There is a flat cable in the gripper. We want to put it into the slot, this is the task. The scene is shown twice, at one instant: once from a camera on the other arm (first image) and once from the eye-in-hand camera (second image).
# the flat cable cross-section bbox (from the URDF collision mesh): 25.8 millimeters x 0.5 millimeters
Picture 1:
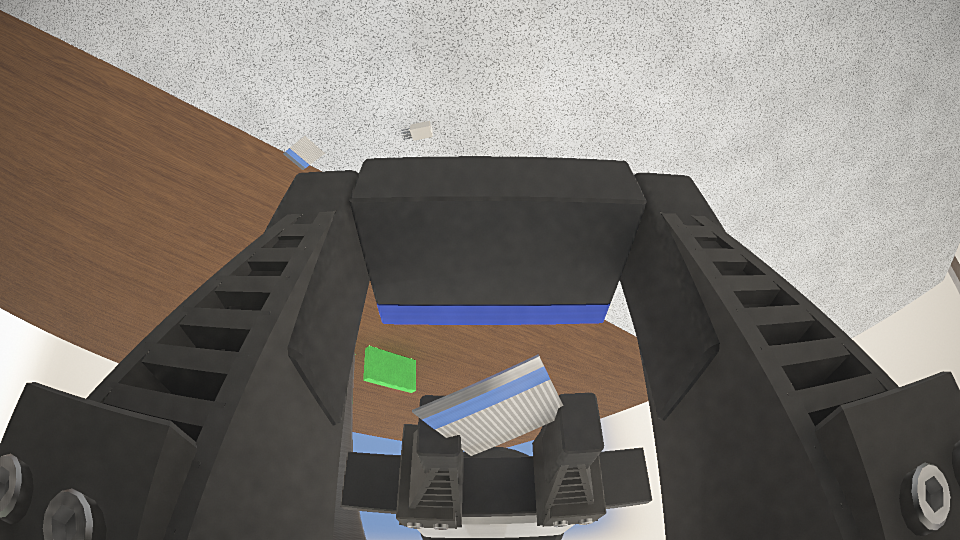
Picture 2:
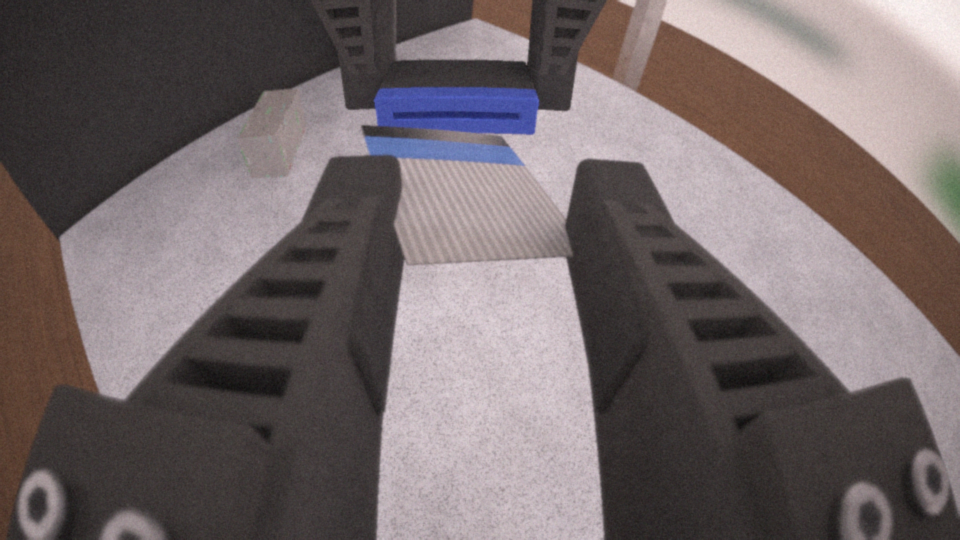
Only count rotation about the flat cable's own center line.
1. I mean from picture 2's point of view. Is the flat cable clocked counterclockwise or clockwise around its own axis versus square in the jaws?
Clockwise
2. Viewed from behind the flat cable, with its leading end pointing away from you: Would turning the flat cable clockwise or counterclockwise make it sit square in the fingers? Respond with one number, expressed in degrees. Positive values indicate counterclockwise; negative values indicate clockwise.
+17
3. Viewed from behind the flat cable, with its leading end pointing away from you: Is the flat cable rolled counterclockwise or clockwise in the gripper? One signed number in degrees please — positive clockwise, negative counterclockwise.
+17
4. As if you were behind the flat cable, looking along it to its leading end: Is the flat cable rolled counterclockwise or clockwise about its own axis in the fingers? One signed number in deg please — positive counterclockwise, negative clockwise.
-17
